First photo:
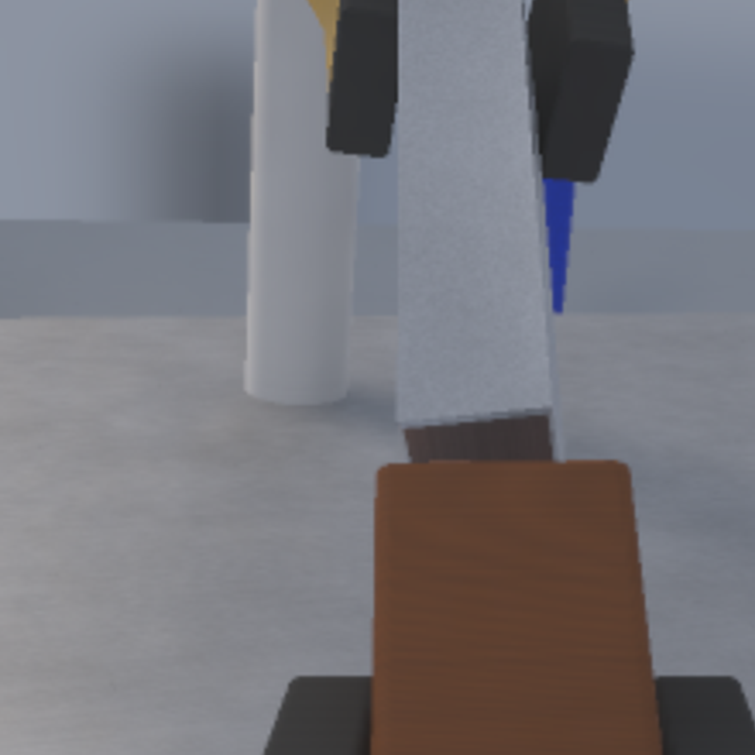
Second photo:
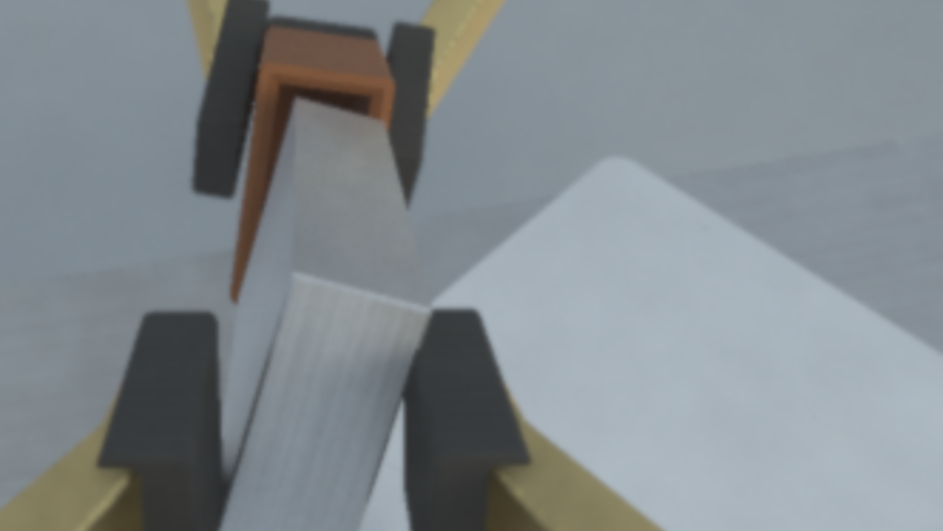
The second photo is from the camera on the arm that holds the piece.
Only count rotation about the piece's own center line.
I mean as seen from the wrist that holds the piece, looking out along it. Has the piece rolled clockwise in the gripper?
yes
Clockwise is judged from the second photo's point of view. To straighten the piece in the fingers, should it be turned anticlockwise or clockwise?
anticlockwise
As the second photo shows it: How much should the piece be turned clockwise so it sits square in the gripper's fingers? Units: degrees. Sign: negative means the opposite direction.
-17
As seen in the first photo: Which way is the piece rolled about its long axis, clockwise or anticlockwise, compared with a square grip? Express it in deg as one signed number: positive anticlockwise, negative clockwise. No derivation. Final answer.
17
